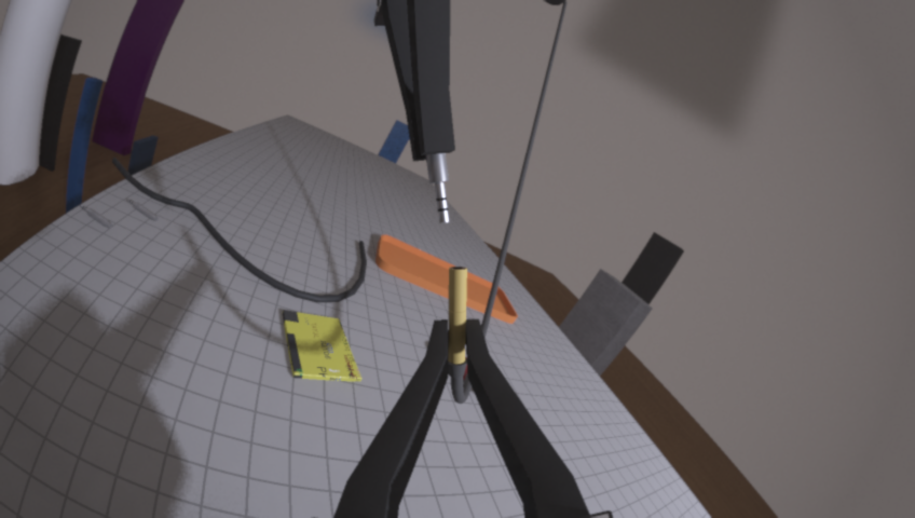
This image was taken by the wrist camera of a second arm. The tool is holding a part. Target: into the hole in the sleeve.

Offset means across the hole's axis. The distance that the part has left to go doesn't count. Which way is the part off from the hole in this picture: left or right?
left
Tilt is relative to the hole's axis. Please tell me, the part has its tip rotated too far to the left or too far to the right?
Too far to the right.
